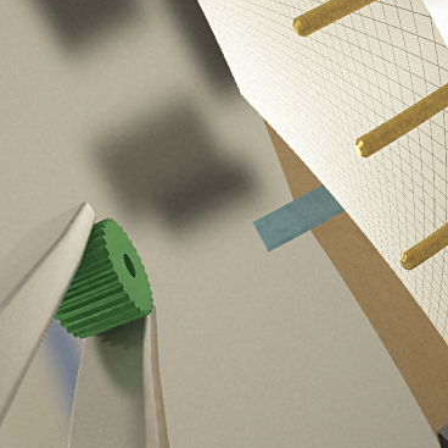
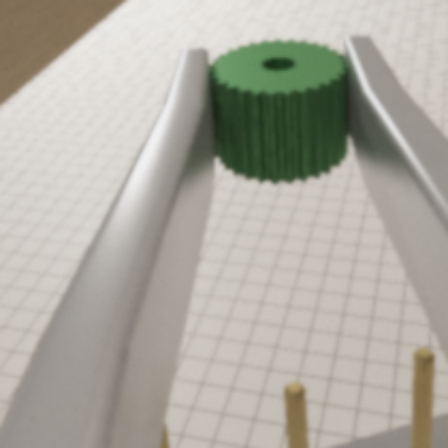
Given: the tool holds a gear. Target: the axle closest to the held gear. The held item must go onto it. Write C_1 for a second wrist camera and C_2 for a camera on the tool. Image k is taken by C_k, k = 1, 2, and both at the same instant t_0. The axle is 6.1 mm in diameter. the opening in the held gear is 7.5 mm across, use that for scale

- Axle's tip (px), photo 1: (358, 150)
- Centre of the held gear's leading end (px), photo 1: (129, 265)
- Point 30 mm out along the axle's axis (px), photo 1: (265, 202)
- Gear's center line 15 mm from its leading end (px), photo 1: (84, 284)
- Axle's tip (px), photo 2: (294, 387)
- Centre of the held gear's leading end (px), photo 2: (281, 149)
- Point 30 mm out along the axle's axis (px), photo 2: (289, 297)
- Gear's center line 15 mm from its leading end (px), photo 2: (279, 89)
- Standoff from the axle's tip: 71.8 mm
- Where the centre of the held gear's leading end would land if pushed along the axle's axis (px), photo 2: (295, 383)
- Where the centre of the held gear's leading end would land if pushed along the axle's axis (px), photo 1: (355, 148)

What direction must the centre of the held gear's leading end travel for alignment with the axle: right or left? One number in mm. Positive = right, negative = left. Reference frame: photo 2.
-0.4
